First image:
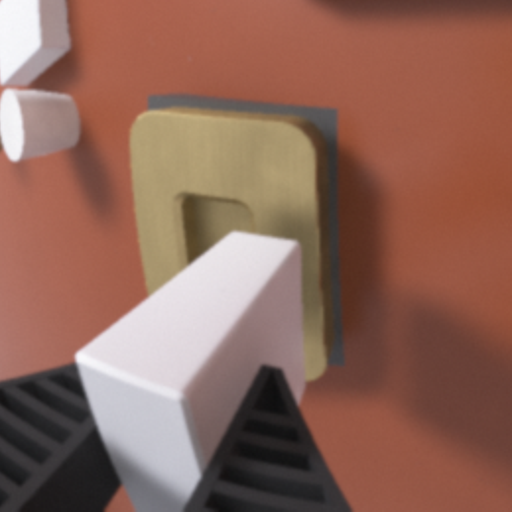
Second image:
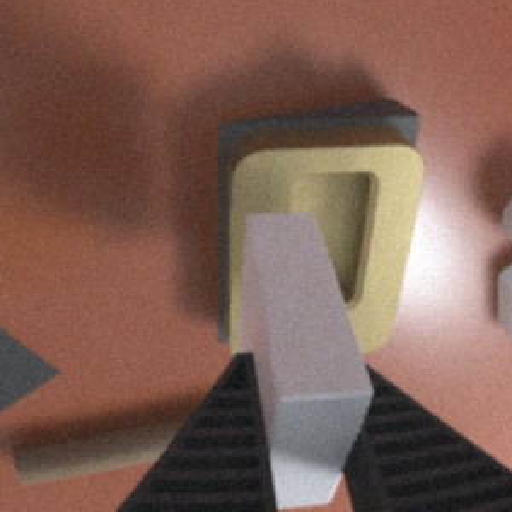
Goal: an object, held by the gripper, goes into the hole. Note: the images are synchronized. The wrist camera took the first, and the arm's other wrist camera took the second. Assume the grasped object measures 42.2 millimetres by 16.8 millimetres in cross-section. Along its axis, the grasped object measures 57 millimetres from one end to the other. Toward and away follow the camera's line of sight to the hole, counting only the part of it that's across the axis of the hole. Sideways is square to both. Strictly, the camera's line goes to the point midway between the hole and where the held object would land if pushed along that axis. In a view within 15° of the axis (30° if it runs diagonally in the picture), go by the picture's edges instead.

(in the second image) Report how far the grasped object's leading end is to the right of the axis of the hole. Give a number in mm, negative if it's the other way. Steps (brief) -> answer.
Leading end at (273, 277), hole at (330, 249)
Gap along the axis ≈ 11.8 mm
Pushed straight in, it lands at (267, 252)
Its miss has a component of 61.3 px to the left
Scale that way ≈ 3.54 px/mm
Offset = 61.3 / 3.54 = 17.3 mm
=> -17.3

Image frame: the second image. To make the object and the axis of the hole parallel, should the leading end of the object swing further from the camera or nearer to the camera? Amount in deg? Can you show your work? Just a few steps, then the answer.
If it were straight, the object would be seen about 39° from end-on
It's seen about 41° from end-on
Its back end leans 41 - 39 = 2° further from the camera, so its leading end points nearer to the camera
=> 2° further

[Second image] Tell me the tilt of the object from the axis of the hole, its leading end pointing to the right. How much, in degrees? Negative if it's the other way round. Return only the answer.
1
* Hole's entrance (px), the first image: (218, 281)
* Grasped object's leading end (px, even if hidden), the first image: (268, 315)
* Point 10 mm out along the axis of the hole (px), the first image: (203, 297)
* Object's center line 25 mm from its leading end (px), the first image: (231, 372)
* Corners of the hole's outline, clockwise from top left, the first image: (177, 197), (246, 207), (262, 354), (197, 340)
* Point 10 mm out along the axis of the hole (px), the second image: (338, 270)
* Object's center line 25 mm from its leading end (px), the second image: (286, 346)
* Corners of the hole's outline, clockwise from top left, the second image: (300, 180), (374, 176), (354, 306), (289, 312)
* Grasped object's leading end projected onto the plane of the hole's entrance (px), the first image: (282, 292)

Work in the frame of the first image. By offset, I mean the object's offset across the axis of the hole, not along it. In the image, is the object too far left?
No

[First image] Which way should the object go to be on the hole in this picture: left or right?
left
